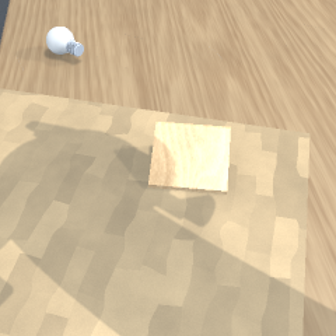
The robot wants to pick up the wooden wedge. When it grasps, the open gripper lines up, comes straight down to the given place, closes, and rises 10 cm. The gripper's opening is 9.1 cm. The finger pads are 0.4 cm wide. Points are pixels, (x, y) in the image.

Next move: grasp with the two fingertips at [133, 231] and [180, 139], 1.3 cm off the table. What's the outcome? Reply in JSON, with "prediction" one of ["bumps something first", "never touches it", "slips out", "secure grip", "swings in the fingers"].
{"prediction": "bumps something first"}
